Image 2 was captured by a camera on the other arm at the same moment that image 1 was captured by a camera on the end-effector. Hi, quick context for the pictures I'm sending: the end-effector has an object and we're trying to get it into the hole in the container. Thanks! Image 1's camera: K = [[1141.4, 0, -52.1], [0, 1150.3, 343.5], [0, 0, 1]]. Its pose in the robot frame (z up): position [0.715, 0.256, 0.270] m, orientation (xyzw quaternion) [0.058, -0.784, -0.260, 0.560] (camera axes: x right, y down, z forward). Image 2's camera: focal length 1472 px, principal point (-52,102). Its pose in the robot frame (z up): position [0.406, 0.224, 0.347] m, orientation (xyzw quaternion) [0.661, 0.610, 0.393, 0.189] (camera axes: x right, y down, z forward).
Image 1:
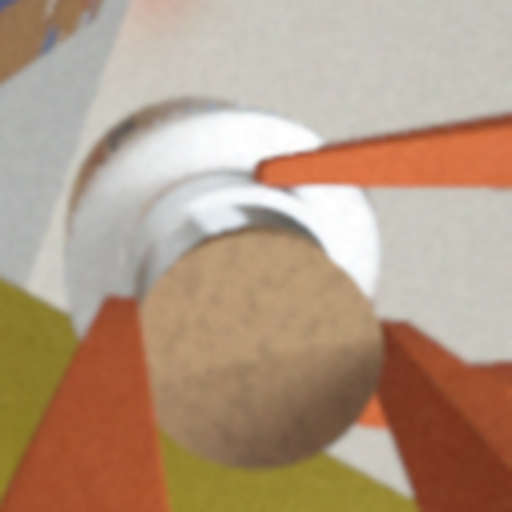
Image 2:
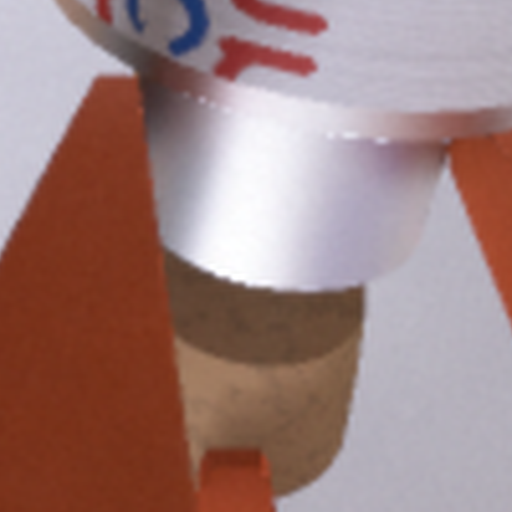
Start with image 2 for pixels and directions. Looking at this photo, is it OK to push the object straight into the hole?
Not yet. Swing the object's rear end 8° nearer to the camera, pivoting on its leading end. Then slide it straight in.

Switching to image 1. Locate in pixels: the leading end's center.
(252,314)

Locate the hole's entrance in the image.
(240,297)

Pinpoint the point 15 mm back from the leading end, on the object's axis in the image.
(253,340)

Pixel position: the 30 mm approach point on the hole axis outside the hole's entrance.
(272,343)

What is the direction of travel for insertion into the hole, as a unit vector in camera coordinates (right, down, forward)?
[0.11, -0.24, 0.97]

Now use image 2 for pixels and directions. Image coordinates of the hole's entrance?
(269,190)

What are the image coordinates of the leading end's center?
(249,275)

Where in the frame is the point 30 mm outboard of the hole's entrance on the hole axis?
(224,386)

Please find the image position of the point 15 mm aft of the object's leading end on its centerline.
(230,358)

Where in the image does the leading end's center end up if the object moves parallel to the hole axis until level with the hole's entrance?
(269,190)

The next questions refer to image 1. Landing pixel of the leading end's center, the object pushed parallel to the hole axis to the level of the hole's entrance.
(240,297)
